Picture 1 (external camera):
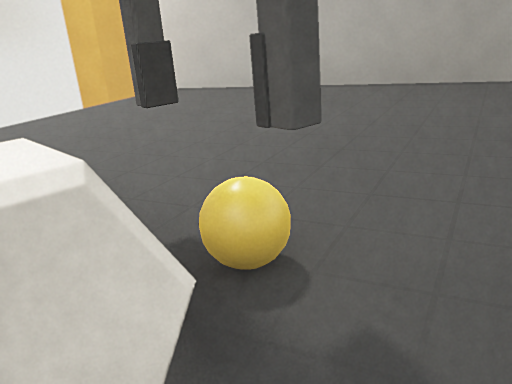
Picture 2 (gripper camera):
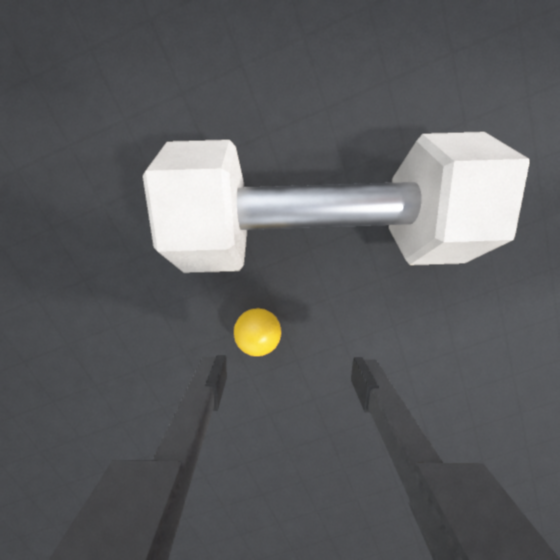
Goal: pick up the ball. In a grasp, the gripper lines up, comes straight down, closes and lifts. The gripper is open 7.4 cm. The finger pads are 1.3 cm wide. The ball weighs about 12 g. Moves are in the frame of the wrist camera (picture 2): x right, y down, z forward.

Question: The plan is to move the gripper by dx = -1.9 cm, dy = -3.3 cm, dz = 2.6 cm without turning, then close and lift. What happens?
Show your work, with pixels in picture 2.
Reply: Open fingertips: (206, 306) and (314, 308)
Their height above the table: 2.1 cm
Way in: clear.
The fingers overlap it by 0.5 cm from their tips.
They only catch its edge, so the first finger pushes it aside.
Answer: A finger catches its edge, and pushes it aside.

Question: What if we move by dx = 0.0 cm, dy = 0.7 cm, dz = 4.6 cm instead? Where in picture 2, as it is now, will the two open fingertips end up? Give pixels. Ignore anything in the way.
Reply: (238, 357) and (335, 358)

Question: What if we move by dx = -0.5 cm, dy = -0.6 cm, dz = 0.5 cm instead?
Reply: (219, 353) and (340, 355)

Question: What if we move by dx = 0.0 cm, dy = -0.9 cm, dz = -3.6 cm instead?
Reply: (211, 371) and (372, 374)

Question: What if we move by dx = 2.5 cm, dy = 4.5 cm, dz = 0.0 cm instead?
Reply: (269, 443) and (393, 444)

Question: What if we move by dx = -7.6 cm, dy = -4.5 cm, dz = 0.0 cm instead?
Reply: (97, 290) and (223, 292)

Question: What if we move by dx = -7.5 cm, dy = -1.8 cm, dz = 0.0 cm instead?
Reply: (99, 335) and (225, 337)

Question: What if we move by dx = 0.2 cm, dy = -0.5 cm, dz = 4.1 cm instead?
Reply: (240, 342) and (340, 344)
